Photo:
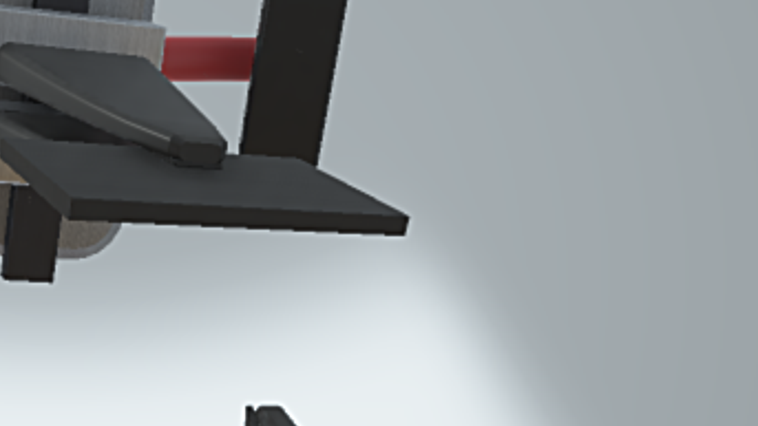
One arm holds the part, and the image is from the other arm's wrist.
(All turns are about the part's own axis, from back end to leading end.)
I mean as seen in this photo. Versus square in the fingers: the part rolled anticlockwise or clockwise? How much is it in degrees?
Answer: 0°

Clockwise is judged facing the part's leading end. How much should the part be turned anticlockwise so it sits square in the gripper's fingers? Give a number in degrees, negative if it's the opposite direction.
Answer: 0

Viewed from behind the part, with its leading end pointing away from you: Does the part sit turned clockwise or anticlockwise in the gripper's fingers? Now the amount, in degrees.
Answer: 0°
